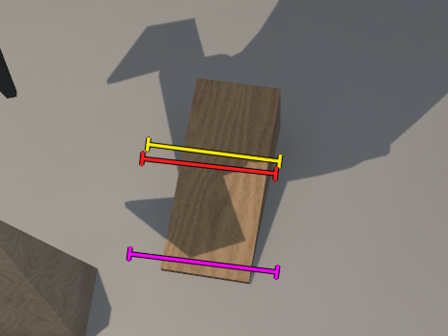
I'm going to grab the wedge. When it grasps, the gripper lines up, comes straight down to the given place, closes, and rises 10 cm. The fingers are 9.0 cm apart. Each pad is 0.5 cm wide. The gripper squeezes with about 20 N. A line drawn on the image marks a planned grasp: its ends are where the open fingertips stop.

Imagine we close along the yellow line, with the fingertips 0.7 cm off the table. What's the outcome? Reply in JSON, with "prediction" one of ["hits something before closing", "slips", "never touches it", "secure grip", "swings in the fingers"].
{"prediction": "secure grip"}
